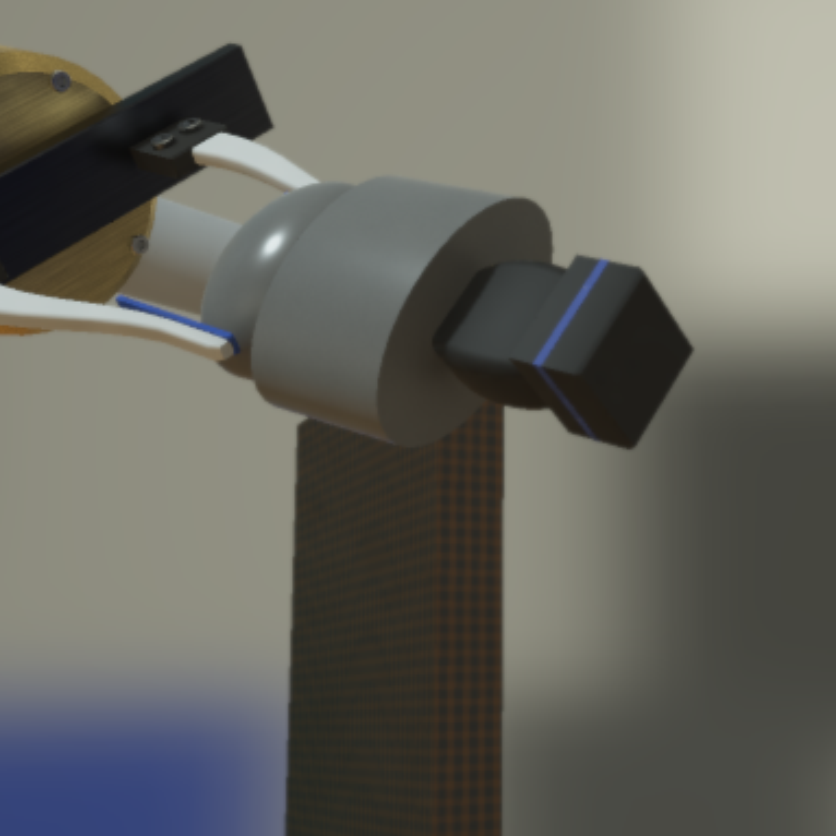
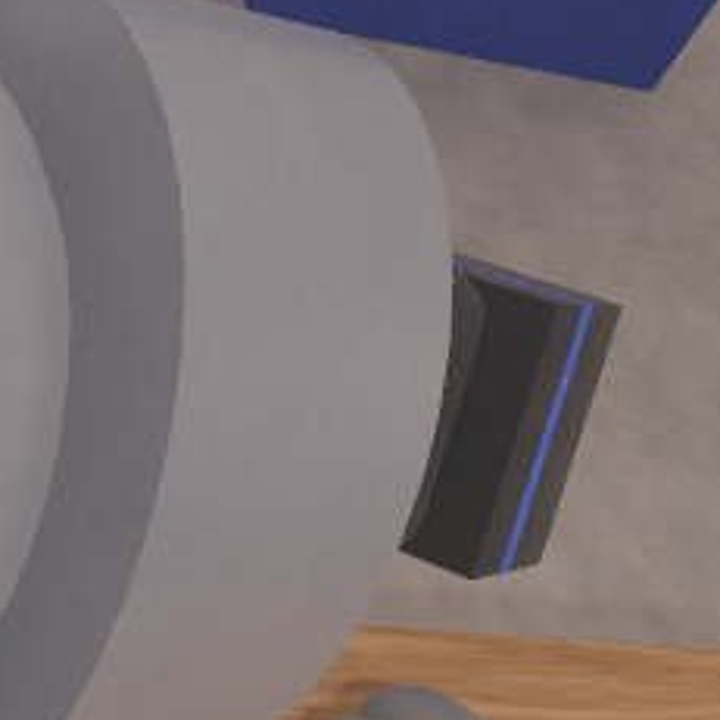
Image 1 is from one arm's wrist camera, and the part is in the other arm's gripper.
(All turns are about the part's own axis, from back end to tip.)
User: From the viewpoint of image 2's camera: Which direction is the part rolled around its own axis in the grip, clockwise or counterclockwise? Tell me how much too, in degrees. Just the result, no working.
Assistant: clockwise, 19 degrees
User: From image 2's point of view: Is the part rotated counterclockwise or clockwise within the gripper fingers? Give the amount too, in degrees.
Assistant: clockwise, 19 degrees
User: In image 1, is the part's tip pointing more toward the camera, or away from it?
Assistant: toward
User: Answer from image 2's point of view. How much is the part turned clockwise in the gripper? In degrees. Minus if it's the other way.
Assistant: 19
